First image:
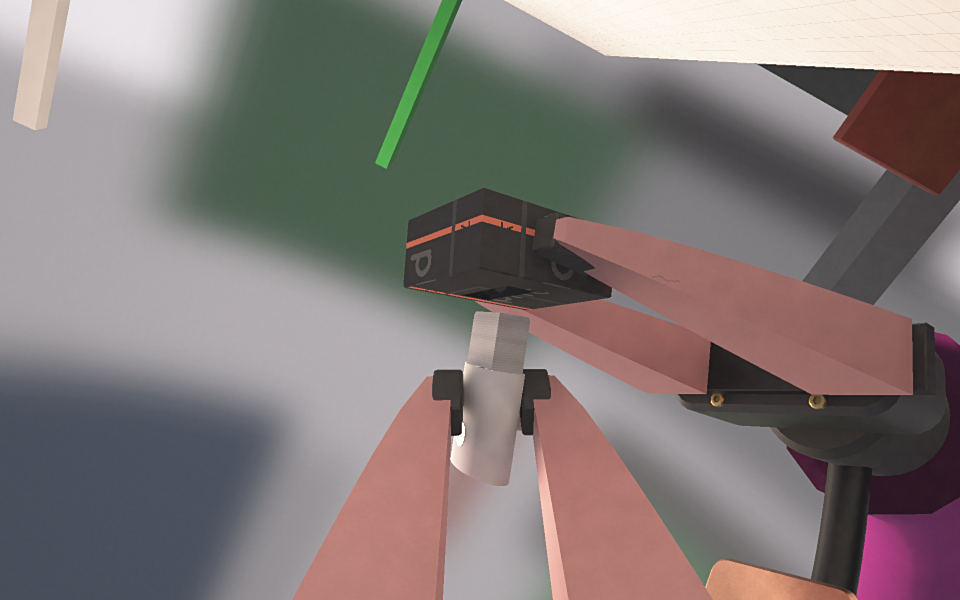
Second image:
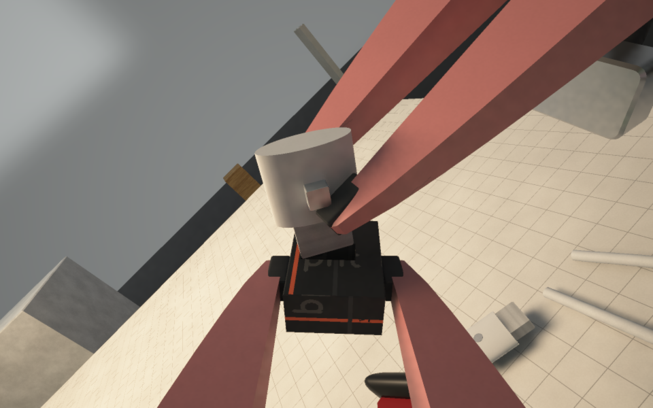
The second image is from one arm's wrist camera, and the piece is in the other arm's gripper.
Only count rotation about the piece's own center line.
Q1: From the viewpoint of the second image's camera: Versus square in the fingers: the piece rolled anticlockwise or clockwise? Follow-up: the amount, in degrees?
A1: clockwise, 19.5°

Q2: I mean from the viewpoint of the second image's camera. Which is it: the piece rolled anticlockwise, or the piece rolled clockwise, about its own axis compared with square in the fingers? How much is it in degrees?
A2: clockwise, 19.5°

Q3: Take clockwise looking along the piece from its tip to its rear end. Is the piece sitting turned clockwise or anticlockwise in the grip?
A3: anticlockwise

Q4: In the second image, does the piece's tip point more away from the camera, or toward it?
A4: away

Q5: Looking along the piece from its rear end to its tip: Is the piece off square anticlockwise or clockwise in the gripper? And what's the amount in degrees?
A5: clockwise, 19.5°
